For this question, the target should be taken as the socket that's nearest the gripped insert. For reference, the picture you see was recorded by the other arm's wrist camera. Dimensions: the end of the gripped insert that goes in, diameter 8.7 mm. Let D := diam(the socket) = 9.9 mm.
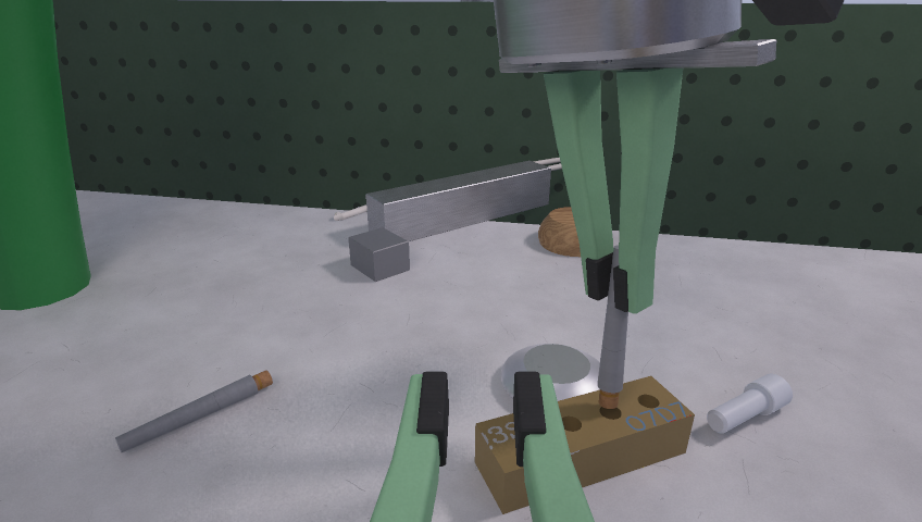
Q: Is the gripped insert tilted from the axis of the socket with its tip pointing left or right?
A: Right

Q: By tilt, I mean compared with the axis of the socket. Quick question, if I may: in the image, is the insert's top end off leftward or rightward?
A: It is off 2° leftward.

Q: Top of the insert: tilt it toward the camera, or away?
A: Toward

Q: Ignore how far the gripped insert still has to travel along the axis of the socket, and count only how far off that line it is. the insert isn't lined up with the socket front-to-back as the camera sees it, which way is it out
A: back, away from the camera

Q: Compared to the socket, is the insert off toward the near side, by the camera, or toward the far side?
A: Toward the far side, 1.5 mm.
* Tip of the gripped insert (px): (608, 404)
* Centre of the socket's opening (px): (610, 412)
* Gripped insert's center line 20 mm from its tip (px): (612, 365)
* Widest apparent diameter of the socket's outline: 22 px
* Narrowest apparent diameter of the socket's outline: 14 px
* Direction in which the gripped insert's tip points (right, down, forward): [-0.01, 0.95, 0.30]
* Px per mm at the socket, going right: 2.3
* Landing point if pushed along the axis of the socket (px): (607, 409)
